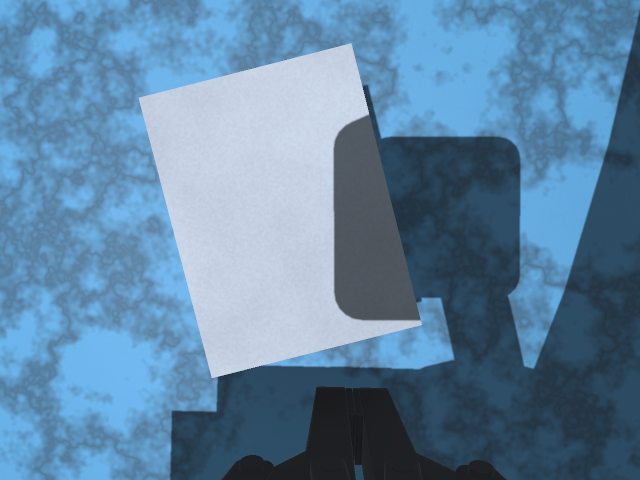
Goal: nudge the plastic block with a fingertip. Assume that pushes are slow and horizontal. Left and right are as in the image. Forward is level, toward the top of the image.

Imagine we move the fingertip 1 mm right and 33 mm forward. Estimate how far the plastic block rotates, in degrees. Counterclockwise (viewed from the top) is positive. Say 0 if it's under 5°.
8

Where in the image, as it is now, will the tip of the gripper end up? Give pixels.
(355, 289)

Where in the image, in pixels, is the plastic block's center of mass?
(287, 214)

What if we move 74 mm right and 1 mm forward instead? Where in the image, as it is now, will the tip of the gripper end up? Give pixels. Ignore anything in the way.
(621, 407)
